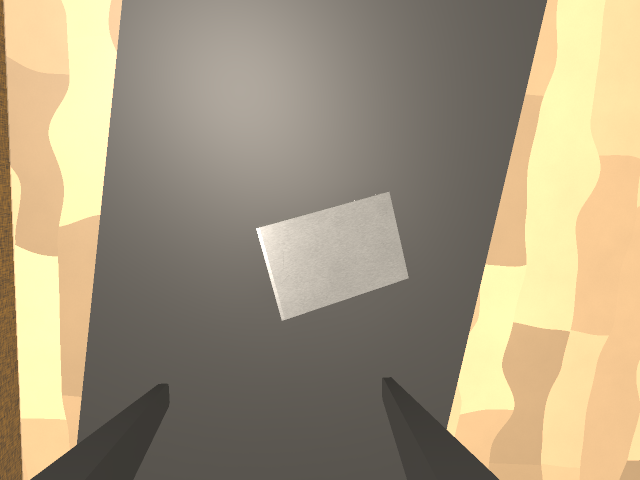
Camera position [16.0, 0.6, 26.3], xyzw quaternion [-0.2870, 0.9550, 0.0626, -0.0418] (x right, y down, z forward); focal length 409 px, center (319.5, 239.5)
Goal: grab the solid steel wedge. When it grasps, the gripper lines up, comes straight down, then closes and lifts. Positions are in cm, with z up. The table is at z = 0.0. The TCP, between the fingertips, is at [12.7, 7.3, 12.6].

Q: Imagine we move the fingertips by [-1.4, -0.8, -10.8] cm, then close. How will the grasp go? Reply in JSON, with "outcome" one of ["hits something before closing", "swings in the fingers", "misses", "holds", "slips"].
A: {"outcome": "slips"}

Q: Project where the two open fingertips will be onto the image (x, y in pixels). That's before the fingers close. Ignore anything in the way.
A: [251, 304] and [373, 302]
